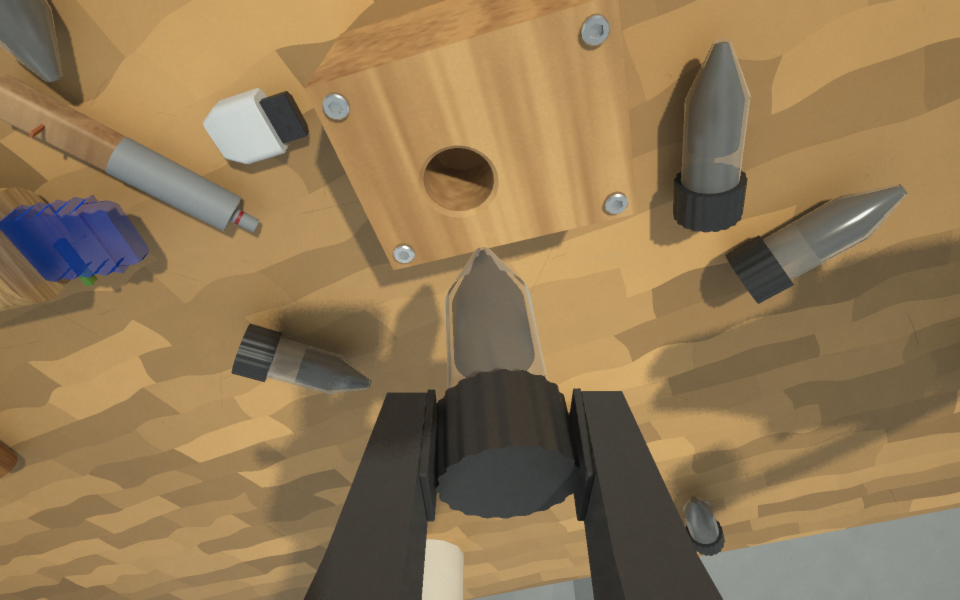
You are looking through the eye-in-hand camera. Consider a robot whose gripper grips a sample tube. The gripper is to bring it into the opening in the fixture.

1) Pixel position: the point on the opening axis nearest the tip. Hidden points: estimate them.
(456, 237)
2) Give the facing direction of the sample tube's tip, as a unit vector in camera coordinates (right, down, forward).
[-0.07, -0.68, 0.73]
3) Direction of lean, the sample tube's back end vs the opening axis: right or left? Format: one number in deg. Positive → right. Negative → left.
3
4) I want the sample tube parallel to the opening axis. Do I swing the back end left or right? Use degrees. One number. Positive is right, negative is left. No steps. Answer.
-3
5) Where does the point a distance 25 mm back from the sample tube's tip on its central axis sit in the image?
(491, 332)
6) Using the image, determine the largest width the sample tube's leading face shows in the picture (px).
19 px
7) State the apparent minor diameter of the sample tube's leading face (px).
15 px
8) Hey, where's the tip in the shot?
(482, 254)
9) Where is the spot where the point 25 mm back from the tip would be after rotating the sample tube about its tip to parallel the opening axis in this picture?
(484, 330)
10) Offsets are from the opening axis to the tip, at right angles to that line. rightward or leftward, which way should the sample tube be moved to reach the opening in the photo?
leftward
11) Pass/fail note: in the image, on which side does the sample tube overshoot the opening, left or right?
Right
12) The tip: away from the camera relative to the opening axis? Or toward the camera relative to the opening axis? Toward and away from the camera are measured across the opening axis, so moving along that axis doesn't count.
Away
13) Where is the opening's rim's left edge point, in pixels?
(423, 183)
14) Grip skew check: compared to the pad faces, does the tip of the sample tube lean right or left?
Left
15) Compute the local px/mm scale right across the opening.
3.8
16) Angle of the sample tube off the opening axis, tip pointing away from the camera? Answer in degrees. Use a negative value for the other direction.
-1
